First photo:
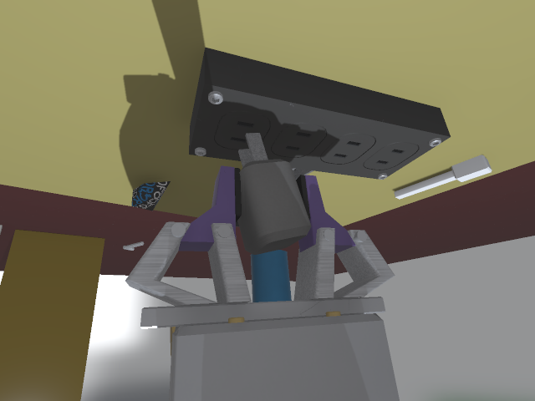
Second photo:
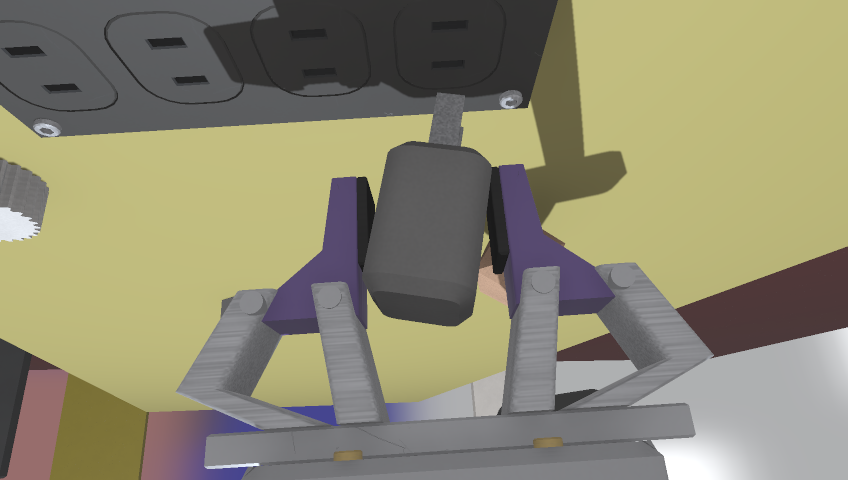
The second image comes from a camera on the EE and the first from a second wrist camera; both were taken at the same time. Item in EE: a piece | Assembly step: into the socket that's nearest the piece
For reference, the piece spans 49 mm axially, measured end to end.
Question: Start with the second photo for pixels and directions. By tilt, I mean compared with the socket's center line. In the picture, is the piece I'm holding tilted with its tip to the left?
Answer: No
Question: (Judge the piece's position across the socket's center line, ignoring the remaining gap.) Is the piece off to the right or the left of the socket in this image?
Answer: The left
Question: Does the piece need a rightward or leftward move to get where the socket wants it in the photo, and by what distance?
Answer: Rightward, 0.9 mm
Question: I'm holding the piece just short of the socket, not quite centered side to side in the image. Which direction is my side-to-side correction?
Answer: Rightward.
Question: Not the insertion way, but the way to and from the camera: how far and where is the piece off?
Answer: 9.0 mm too far from the camera
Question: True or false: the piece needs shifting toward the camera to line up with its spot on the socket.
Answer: True
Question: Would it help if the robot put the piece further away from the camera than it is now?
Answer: No
